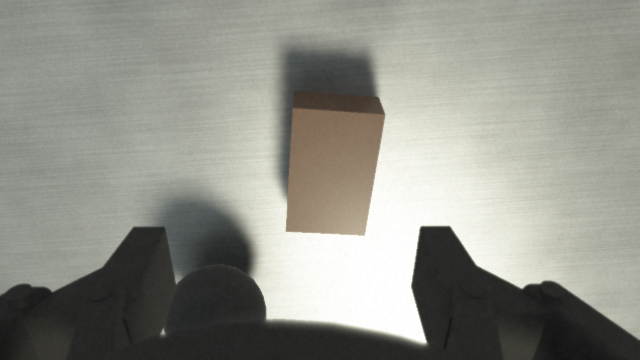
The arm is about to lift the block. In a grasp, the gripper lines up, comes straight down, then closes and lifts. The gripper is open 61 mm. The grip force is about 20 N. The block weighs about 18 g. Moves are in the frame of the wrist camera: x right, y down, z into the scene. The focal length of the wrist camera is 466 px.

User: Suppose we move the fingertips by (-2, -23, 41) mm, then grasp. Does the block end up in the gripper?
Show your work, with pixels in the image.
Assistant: Open fingertips: (204, 169) and (384, 169)
Their height above the table: 10 mm
Way in: clear.
The fingers overlap it by 5 mm from their tips.
Width at the pads: 28 mm
Once gripped, the pads press on it head-on.
Weight: about 18 g
Center of mass: (330, 166), 0 mm horizontally from the middle of where it's gripped
The pads can hold that.
Answer: Yes.

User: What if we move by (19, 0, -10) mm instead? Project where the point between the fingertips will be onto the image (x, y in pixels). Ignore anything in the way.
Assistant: (375, 265)

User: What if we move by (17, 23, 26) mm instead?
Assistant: (353, 318)

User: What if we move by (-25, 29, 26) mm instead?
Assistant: (217, 339)

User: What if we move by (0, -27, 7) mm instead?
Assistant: (295, 153)
